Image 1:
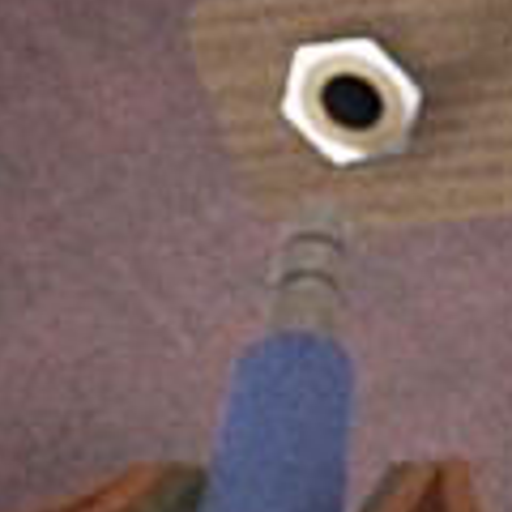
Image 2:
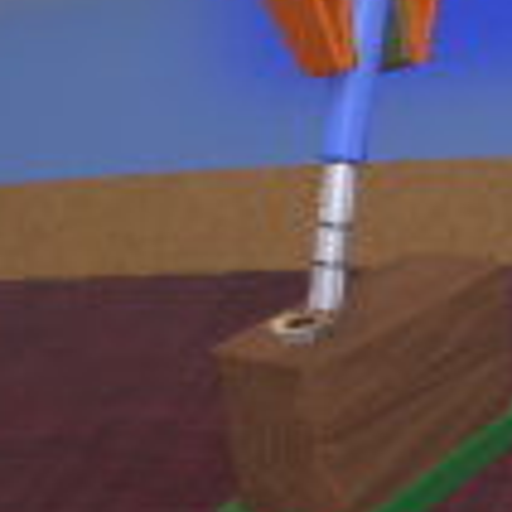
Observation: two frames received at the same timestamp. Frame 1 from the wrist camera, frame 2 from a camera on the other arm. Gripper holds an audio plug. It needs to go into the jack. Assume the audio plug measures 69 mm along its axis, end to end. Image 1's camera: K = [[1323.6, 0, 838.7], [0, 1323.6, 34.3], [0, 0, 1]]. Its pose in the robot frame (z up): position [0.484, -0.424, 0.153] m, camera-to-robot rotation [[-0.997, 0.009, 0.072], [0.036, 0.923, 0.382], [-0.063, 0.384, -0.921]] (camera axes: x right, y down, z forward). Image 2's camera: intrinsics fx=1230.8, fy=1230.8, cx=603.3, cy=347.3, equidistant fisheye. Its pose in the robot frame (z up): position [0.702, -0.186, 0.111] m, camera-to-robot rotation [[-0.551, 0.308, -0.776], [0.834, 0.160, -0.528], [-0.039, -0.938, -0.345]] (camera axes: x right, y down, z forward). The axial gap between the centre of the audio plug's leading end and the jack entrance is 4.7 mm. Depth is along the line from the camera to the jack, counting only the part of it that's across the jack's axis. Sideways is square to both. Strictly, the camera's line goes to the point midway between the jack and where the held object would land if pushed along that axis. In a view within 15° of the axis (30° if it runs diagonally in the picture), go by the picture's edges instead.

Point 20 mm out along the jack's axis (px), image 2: [289, 227]
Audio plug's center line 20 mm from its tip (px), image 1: [302, 320]
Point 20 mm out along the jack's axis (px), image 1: [261, 199]
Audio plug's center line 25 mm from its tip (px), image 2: [338, 186]
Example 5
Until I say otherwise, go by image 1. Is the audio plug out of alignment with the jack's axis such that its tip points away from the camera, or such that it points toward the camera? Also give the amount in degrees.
17° away
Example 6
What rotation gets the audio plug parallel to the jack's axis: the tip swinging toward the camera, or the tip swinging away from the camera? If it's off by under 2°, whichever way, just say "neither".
Toward
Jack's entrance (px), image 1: [351, 102]
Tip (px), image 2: [324, 314]
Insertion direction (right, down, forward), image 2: [0.04, 0.94, 0.35]
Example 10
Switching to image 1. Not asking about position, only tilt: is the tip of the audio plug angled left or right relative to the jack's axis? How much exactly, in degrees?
12° left
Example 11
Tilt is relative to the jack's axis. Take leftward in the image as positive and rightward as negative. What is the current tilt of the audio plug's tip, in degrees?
12°
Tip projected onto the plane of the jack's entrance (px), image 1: [336, 200]
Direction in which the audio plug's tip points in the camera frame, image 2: [-0.11, 0.99, 0.02]
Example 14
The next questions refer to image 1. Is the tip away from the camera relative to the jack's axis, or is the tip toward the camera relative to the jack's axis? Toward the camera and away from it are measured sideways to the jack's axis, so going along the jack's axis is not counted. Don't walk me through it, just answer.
Away
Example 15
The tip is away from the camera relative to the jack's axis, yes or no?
Yes
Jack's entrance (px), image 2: [300, 322]
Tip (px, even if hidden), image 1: [317, 223]
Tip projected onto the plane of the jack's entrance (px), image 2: [326, 336]
